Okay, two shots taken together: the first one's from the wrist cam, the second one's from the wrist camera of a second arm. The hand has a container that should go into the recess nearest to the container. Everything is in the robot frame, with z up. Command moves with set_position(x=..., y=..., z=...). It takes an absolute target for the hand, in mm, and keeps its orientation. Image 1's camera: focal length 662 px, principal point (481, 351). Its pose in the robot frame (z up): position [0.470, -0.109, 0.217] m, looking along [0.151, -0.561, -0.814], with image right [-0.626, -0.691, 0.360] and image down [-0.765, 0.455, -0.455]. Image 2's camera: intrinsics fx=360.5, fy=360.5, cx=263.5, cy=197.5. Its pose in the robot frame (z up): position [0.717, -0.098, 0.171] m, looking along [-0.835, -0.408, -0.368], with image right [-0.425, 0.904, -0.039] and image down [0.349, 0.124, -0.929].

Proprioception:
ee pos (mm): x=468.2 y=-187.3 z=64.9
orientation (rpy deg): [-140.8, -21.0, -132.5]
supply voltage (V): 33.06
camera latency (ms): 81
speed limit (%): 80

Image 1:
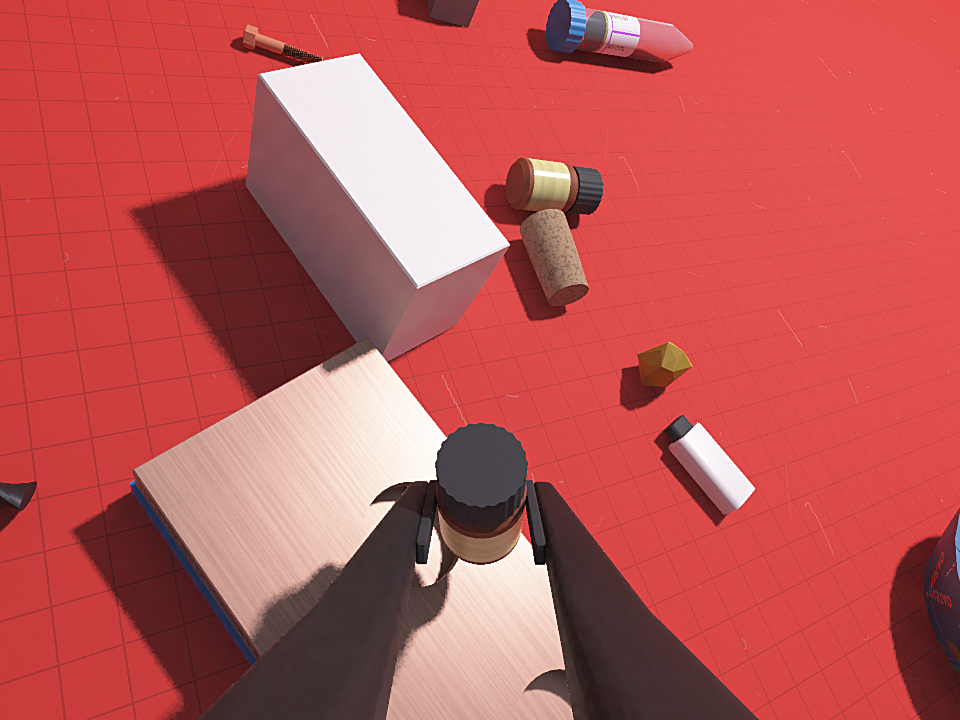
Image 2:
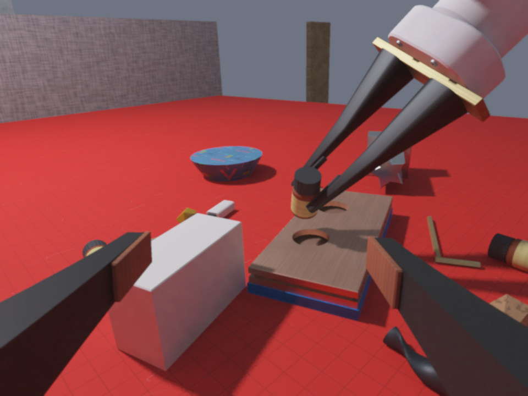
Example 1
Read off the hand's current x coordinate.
468.2 mm
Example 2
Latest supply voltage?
33.06 V
